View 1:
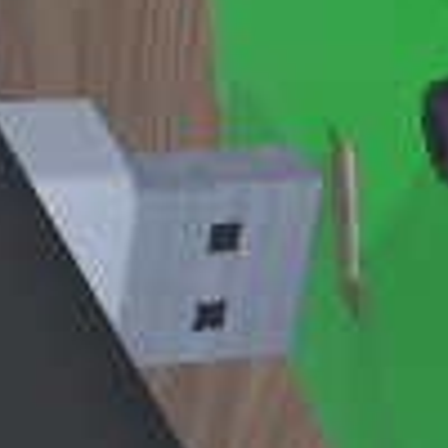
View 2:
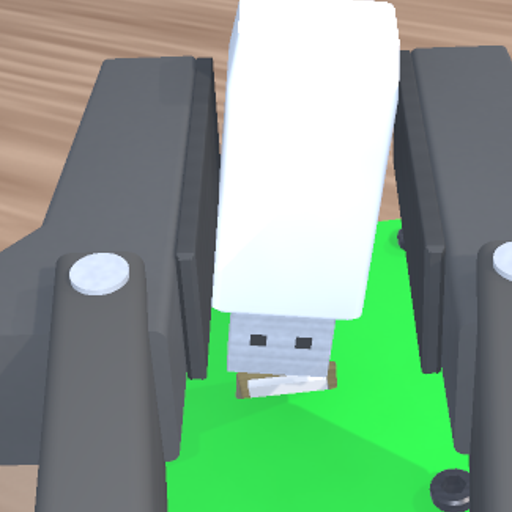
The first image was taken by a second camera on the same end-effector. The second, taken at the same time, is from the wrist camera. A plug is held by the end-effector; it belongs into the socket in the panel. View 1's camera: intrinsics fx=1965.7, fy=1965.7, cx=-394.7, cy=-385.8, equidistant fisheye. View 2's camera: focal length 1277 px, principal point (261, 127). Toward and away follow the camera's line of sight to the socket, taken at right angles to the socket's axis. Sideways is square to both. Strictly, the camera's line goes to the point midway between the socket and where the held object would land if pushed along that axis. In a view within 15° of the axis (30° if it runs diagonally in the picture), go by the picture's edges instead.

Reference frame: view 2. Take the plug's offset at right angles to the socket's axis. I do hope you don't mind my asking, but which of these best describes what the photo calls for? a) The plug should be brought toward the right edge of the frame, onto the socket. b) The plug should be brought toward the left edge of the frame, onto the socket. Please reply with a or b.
a
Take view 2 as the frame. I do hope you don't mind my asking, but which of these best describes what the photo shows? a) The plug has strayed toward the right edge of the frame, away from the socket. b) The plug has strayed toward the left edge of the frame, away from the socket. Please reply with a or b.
b
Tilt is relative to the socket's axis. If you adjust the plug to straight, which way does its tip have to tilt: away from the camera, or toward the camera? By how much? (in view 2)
Toward the camera, 5 degrees
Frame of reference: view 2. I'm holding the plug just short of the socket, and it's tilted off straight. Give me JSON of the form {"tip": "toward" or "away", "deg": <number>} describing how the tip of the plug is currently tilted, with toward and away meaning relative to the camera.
{"tip": "away", "deg": 5}
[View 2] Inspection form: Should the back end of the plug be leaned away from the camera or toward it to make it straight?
The back end should be leaned 5° away from the camera.
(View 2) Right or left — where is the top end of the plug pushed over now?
It is pushed over to the right.
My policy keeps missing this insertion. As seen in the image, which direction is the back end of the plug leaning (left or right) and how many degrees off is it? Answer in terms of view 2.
Right, 13 degrees
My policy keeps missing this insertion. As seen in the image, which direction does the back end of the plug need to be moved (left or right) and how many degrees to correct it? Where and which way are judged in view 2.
Left, 13 degrees
